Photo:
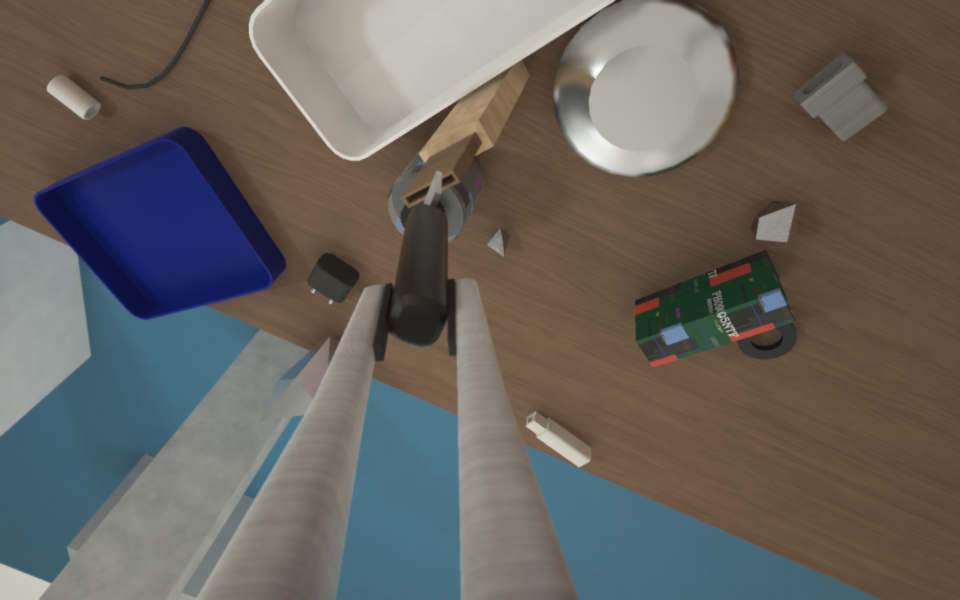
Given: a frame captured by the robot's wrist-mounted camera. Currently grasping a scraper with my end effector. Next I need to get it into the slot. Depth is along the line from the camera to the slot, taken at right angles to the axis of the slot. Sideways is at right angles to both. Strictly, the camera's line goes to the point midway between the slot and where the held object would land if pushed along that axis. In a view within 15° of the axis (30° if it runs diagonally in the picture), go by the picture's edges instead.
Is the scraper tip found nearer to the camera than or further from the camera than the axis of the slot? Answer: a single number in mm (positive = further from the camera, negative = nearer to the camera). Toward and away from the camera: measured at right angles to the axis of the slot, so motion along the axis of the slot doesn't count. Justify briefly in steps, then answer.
Leading end at (429, 192), slot at (429, 189)
Gap along the axis ≈ 5.7 mm
Pushed straight in, it lands at (432, 187)
Its miss has a component of 3.9 px nearer to the camera
Scale that way ≈ 1.92 px/mm
Offset = 3.9 / 1.92 = 2.0 mm
Final answer: -2.0

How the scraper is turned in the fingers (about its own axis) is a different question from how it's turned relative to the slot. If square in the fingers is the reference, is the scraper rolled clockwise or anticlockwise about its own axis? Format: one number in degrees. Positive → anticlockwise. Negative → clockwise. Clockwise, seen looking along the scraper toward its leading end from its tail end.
-26

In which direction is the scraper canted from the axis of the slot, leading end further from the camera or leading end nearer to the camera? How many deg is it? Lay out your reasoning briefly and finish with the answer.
Leading end at (429, 192)
50 mm back along its center line: (425, 236)
If it were straight, that would be at (390, 252)
The difference has a component of 27.9 px nearer to the camera
At about 2.17 px/mm, that's 27.9 / 2.17 = 12.9 mm
Its tail end leans asin(12.9 / 50) = 15° that way, so its leading end points further from the camera
Final answer: 15° further

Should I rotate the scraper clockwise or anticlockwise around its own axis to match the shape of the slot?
Clockwise
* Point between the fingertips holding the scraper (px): (421, 287)
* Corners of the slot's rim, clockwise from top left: (405, 198), (451, 174), (455, 180), (409, 204)
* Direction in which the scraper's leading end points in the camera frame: [-0.05, -0.49, 0.87]
